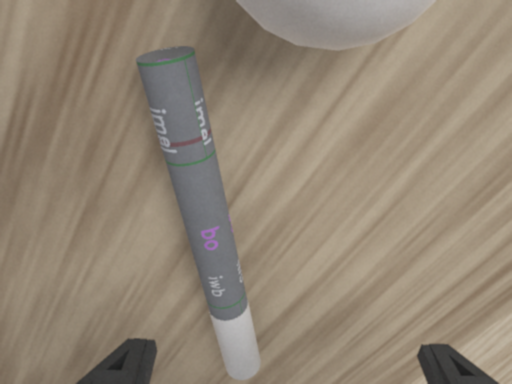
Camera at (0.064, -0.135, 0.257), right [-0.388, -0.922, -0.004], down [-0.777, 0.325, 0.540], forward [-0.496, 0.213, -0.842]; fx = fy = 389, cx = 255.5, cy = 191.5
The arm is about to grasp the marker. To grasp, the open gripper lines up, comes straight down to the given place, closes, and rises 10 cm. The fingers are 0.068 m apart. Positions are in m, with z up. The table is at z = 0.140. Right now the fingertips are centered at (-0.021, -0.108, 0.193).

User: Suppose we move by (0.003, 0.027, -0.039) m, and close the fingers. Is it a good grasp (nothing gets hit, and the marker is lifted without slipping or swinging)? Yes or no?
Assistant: No

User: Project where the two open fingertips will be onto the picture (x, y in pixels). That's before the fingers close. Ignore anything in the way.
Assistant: (110, 263) and (302, 267)
